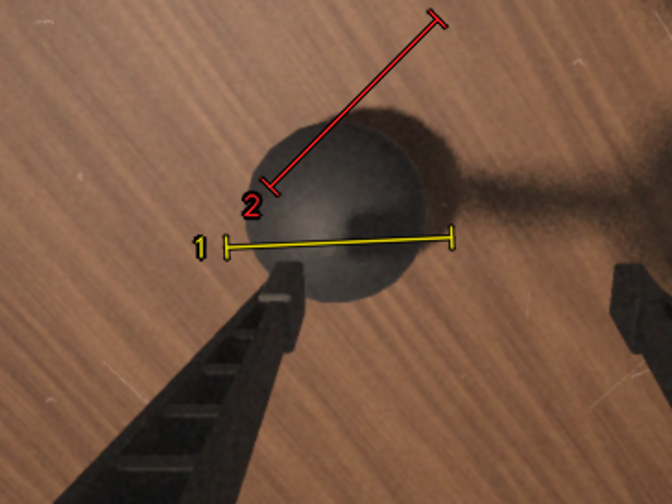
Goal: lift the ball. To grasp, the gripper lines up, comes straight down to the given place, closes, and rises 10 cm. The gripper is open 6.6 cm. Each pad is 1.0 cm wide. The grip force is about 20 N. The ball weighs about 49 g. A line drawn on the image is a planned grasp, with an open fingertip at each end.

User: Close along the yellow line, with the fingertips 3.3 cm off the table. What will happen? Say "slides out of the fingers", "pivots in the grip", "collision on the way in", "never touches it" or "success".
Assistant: success
